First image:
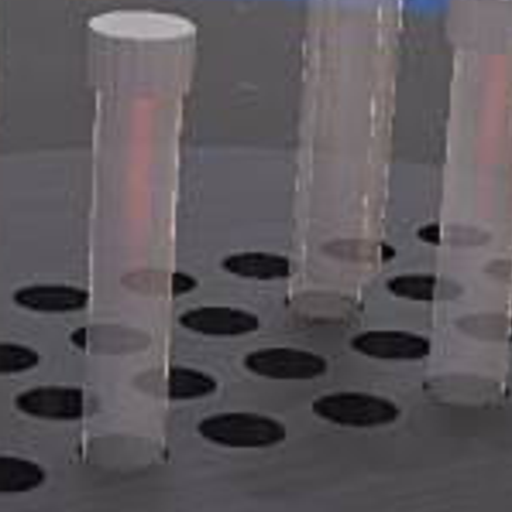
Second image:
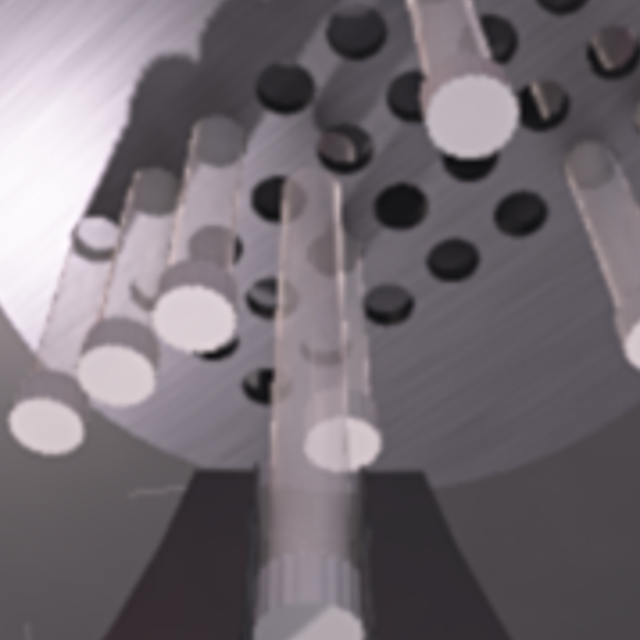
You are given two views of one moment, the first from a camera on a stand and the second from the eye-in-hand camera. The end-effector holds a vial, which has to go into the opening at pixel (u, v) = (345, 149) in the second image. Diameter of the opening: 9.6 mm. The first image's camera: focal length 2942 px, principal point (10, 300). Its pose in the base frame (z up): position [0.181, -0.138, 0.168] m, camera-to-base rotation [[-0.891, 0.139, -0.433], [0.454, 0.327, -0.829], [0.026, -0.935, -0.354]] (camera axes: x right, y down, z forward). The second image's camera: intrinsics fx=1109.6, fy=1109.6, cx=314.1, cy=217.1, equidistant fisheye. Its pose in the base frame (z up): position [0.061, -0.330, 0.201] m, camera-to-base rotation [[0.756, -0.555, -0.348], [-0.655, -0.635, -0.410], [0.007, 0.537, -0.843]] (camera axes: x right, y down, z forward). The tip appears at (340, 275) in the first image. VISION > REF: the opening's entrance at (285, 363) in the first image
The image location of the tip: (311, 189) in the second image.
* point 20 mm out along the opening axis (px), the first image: (295, 199)
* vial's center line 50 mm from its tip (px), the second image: (310, 400)
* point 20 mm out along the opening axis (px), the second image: (349, 215)
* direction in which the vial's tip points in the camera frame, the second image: [0.00, -0.52, 0.85]
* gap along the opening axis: 0.0112 m
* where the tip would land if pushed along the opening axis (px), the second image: (311, 153)
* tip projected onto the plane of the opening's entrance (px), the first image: (334, 366)

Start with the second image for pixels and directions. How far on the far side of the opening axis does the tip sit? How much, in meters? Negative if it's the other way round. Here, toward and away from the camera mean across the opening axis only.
0.0005

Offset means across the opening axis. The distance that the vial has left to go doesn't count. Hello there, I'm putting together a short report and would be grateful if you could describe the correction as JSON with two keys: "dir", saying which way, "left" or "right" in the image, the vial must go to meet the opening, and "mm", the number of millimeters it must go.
{"dir": "right", "mm": 5.6}

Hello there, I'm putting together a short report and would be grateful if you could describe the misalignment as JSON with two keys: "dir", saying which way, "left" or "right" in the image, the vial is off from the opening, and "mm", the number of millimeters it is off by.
{"dir": "left", "mm": 5.6}

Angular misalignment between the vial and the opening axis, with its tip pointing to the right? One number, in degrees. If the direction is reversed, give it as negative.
0.4

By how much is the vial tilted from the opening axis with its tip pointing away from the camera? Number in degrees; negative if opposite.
1.3

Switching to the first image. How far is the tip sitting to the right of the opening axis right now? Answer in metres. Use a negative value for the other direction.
0.0056

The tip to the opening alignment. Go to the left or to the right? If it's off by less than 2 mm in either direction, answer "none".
left
